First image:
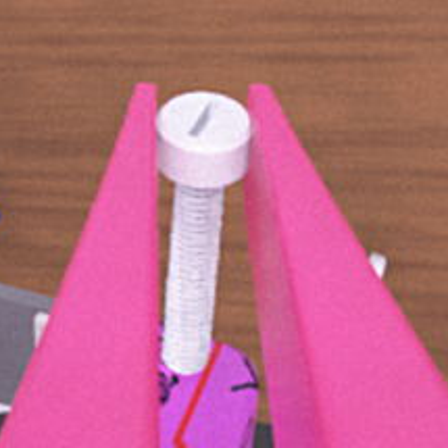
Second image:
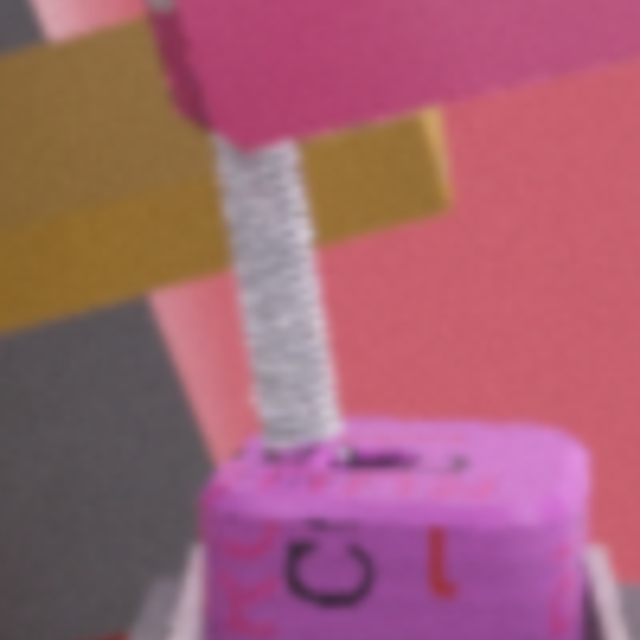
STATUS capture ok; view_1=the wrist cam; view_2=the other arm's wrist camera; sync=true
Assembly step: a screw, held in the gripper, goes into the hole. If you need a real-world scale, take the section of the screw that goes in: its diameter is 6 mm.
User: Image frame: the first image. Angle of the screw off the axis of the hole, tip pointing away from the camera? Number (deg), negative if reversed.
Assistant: -9
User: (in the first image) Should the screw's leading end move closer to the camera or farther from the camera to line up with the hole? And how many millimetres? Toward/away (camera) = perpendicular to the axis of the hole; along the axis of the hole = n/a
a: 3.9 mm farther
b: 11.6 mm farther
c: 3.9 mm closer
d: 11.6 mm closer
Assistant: c
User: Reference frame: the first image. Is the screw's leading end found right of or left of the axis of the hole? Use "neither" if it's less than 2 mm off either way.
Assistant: Right
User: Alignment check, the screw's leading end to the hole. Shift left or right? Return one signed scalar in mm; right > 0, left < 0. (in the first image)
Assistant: -4.8
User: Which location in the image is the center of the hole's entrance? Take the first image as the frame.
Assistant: (146, 385)
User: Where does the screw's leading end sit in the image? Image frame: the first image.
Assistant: (185, 357)
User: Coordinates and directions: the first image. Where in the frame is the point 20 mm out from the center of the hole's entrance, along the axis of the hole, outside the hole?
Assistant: (151, 280)
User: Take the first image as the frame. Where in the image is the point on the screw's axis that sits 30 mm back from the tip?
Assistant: (201, 165)
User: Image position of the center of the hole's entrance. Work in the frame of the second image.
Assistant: (369, 458)
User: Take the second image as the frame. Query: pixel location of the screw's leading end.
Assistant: (301, 437)
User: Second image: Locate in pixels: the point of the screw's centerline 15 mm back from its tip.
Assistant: (268, 229)
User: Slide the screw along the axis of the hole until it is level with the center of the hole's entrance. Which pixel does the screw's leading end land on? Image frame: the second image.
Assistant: (301, 445)
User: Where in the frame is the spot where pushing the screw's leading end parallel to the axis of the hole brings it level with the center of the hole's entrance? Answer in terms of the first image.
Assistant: (185, 359)
